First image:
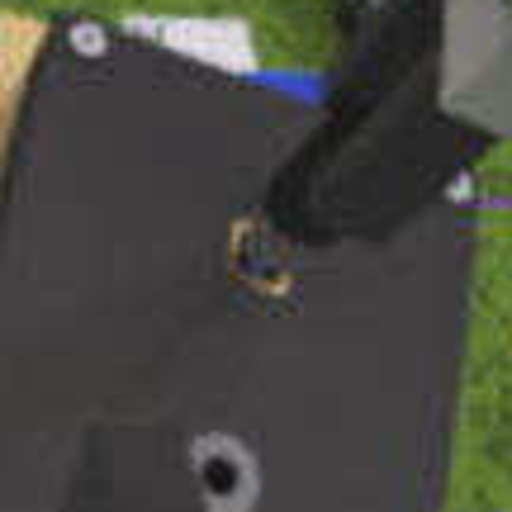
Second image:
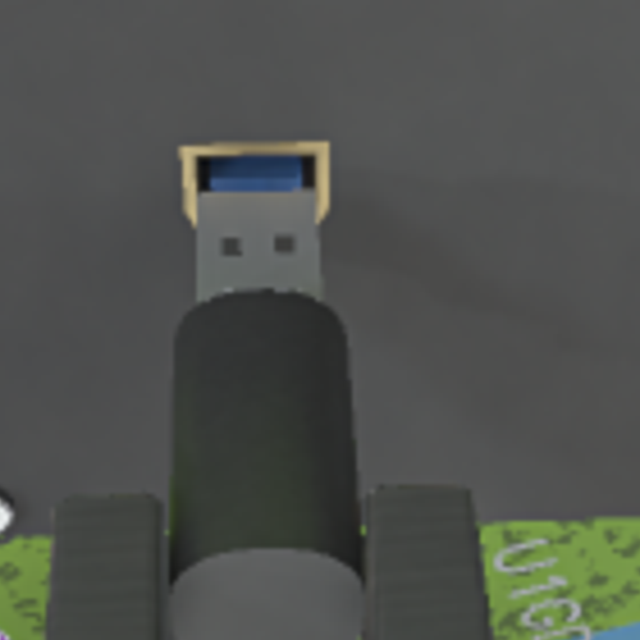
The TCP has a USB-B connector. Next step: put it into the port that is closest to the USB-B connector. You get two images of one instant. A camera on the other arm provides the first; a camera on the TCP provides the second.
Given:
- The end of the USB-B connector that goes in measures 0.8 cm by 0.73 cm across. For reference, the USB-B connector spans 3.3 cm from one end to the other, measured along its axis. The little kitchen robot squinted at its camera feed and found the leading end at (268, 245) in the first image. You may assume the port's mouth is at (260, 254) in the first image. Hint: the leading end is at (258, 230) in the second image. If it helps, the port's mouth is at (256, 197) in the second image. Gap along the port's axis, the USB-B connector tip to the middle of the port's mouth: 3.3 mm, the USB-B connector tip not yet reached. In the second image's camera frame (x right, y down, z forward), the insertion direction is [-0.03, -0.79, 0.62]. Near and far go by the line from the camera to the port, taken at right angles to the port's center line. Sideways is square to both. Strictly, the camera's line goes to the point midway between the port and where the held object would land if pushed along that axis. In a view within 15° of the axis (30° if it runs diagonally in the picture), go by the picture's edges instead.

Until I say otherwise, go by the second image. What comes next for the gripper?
It's lined up and straight, so push it straight in.
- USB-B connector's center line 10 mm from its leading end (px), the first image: (296, 217)
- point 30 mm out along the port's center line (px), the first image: (349, 164)
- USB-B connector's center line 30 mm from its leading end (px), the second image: (266, 578)
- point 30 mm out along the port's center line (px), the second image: (266, 531)
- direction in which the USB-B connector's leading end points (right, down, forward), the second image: [-0.03, -0.79, 0.62]
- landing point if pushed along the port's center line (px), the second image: (257, 199)
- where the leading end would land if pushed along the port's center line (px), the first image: (259, 254)
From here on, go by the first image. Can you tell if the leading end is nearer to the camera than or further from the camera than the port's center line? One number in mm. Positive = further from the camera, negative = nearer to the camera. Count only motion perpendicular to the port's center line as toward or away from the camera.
-0.1
